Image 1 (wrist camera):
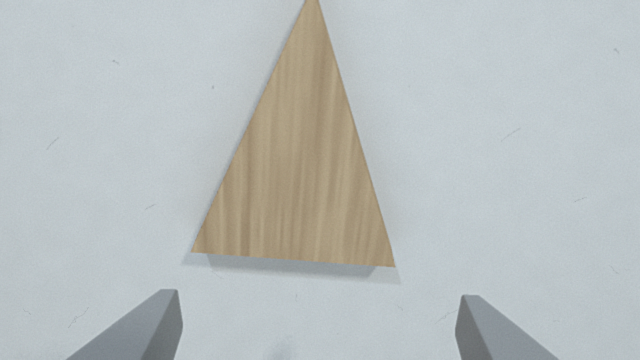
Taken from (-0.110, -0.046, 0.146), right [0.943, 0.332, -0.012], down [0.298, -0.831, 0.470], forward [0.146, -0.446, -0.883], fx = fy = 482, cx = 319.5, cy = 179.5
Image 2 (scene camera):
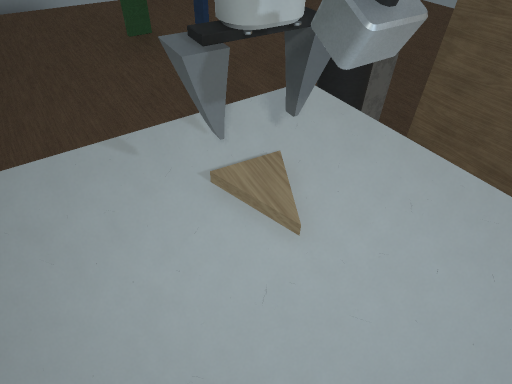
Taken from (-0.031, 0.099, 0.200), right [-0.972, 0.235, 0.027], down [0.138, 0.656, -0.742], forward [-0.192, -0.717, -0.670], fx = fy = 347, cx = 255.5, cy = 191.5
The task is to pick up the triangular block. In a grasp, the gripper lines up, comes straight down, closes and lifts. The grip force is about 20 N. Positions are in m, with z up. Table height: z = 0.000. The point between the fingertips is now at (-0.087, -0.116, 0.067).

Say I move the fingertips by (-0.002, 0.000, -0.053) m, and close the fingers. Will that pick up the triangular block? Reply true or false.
false
